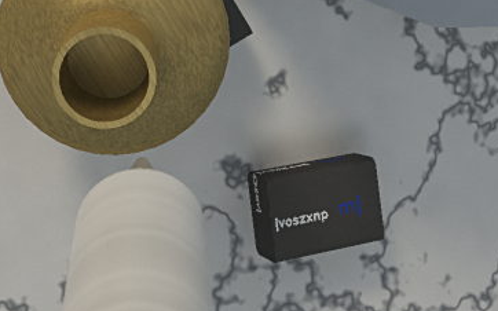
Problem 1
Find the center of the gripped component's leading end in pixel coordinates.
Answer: [142, 163]
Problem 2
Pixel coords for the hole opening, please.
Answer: [104, 78]
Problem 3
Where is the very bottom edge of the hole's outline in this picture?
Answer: [104, 122]
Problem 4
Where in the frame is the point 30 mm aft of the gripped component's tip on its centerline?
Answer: [139, 257]
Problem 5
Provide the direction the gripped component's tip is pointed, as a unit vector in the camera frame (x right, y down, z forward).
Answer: [-0.04, -0.24, 0.97]
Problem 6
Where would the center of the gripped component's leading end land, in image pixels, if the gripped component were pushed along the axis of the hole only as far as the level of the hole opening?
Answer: [147, 81]
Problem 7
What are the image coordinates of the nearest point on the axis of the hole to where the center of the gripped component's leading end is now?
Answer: [84, 159]
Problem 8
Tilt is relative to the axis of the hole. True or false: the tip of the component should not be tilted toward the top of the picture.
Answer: True
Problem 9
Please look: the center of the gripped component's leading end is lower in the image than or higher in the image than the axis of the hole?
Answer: lower
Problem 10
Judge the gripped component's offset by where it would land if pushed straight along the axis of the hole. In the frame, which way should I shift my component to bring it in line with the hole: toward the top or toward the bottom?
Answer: top
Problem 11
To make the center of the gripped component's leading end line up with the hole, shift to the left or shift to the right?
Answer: left
